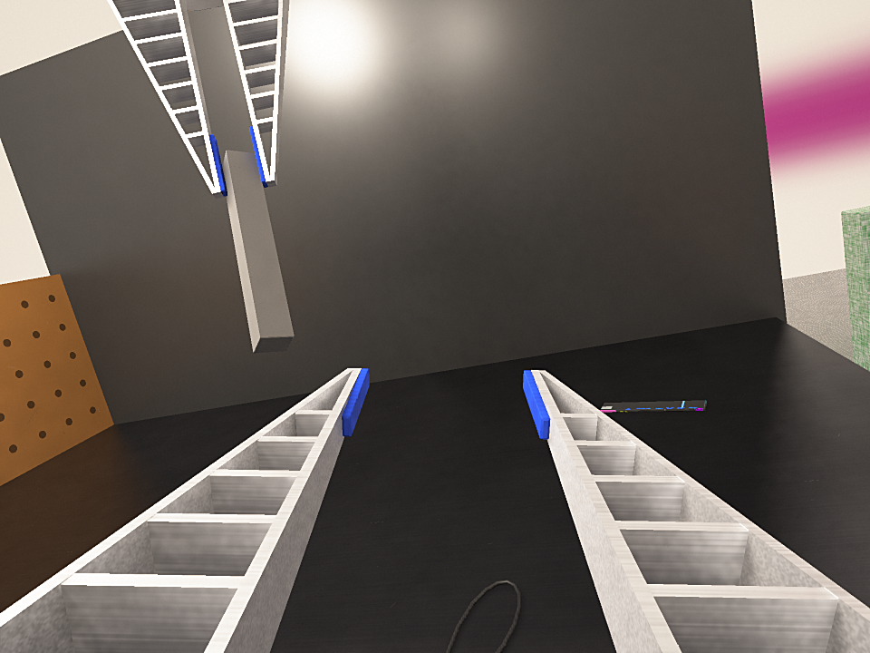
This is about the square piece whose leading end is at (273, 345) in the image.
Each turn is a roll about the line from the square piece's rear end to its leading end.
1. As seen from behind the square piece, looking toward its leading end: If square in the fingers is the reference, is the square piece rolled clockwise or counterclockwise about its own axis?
counterclockwise
